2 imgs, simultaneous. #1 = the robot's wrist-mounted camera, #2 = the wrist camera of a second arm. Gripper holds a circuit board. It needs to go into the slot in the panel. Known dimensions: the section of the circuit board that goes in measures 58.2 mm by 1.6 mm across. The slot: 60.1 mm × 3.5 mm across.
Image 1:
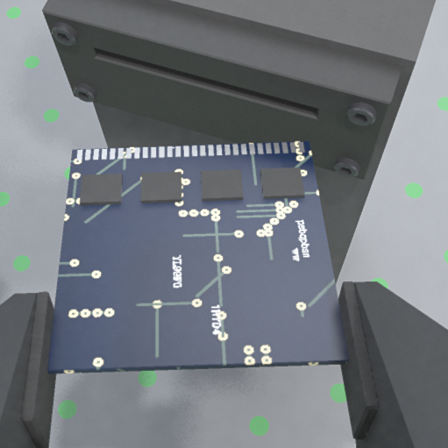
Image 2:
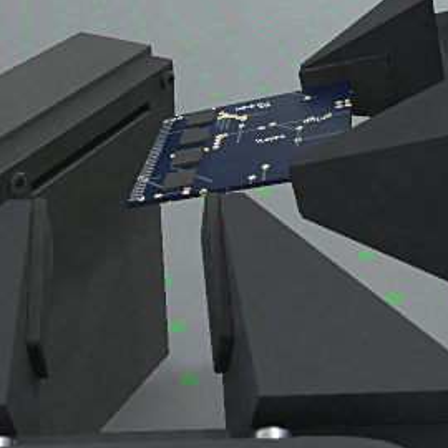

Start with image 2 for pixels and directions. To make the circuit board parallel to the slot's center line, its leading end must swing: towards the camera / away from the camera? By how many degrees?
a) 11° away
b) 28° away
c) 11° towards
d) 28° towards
a

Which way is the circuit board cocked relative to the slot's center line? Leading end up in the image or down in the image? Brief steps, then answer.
Leading end at (147, 158)
50 mm back along its center line: (311, 128)
If it were straight, that would be at (298, 202)
The difference has a component of 76.5 px up in the image
At about 3.58 px/mm, that's 76.5 / 3.58 = 21.4 mm
Its back end leans asin(21.4 / 50) = 25° that way, so its leading end points down in the image
=> Down

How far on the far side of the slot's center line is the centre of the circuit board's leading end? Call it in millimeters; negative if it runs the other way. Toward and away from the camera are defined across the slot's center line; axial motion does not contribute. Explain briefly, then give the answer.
Image 2: leading end at (147, 158), slot at (95, 144)
Image 1: leading end at (190, 147), slot at (201, 82)
Let g be the gap along the axis, d the offset away from image 2's camera, and s the offset downward in image 2
s ≈ -0.2 mm
In image 2 it looks 16.6 mm out along the axis: 0.82 g + 0.57 d = 16.6
In image 1 it looks 4.0 mm across the axis (right is positive): 0.95 d - 0.3 s = 4.0
Solving: g = 17.4 mm, d = 4.1 mm
=> 4.1
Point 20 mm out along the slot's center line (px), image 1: (172, 147)
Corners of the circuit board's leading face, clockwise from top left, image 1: (75, 148), (305, 140), (304, 145), (76, 153)
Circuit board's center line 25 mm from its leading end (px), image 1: (193, 224)
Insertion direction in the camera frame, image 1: [0.36, -0.87, 0.33]
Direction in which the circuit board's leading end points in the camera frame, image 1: [-0.02, -0.80, 0.60]
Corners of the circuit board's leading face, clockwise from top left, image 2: (164, 119), (165, 123), (127, 207), (126, 202)
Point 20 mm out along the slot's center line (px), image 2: (148, 159)
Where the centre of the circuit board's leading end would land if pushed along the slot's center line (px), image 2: (103, 145)
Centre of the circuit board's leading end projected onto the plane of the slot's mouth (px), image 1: (215, 91)
